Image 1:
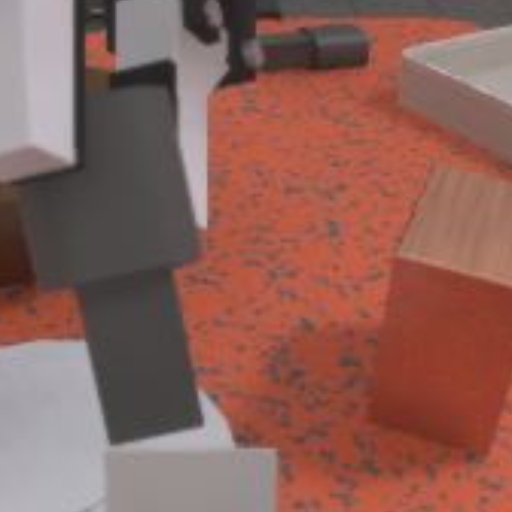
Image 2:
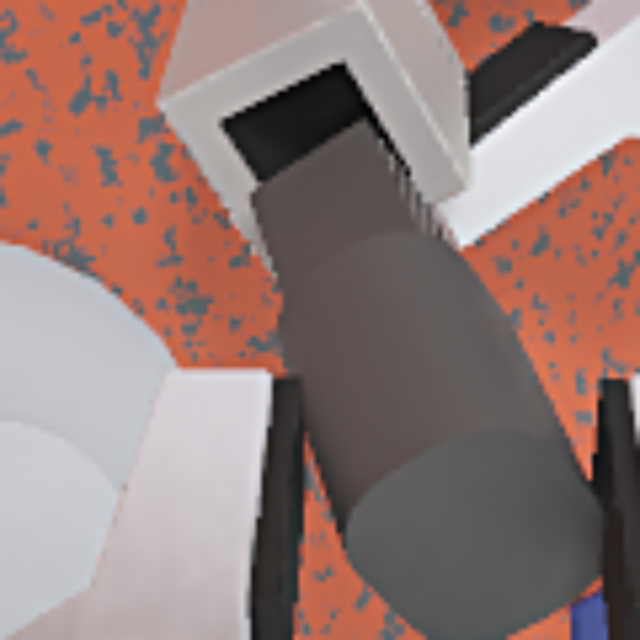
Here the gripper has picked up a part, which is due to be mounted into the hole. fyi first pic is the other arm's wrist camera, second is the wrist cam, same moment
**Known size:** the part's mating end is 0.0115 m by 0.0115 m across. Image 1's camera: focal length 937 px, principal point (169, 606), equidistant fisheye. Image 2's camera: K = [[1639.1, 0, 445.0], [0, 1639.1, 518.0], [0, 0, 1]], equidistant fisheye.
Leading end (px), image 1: (155, 430)
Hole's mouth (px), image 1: (188, 448)
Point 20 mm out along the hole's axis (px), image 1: (188, 289)
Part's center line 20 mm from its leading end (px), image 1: (120, 272)
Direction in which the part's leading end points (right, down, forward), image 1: [0.20, 0.92, 0.33]
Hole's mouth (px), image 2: (315, 147)
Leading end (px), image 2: (340, 198)
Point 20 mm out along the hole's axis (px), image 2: (302, 272)
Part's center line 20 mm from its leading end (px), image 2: (401, 346)
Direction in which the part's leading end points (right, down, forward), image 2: [-0.27, -0.69, 0.67]
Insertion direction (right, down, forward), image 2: [-0.02, -0.64, 0.77]
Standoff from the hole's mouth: 2.3 mm
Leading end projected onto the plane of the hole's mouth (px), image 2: (341, 185)
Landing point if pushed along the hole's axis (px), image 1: (155, 448)
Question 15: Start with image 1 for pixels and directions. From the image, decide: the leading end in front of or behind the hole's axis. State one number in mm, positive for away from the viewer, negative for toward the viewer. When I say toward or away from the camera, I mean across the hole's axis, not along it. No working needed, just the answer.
-0.2
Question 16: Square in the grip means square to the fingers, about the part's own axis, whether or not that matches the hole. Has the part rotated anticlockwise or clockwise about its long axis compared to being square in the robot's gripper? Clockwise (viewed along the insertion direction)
Anticlockwise
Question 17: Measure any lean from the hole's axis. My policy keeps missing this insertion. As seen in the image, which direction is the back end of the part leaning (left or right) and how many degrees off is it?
Left, 11.7 degrees
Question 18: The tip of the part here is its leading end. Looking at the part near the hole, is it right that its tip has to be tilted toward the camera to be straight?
Yes
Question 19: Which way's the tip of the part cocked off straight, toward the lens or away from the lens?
Away
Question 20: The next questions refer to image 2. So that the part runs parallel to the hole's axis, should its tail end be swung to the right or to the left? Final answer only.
Left
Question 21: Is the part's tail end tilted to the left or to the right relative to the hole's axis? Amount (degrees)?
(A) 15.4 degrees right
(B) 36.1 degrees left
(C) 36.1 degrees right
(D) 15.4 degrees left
A
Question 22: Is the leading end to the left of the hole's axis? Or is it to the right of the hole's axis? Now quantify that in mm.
2.4 mm right
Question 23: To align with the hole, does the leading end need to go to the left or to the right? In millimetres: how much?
2.4 mm left
